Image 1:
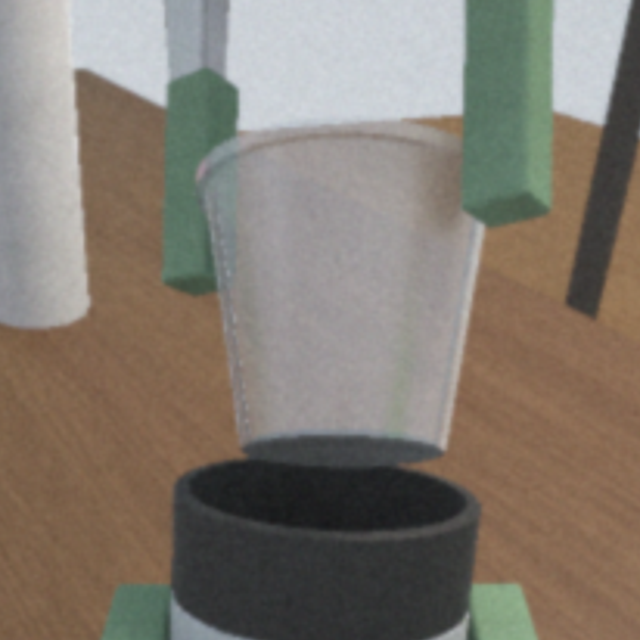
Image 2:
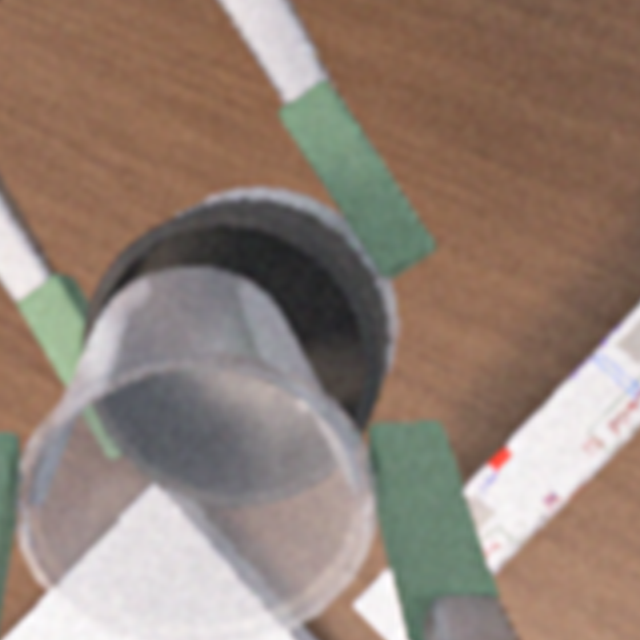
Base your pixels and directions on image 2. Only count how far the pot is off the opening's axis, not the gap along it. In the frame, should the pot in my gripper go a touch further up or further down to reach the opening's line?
down

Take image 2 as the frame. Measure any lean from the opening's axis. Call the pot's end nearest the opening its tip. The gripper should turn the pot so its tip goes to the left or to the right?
So the tip goes to the right.

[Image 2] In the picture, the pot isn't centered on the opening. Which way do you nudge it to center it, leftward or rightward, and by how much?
Rightward, 3.8 mm

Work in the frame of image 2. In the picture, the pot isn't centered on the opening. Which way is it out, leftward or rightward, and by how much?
Leftward, 3.8 mm

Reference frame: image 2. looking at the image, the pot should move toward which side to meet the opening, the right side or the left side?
the right side

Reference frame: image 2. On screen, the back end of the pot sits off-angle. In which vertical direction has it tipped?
Down

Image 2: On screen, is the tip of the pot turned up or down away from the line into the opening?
up
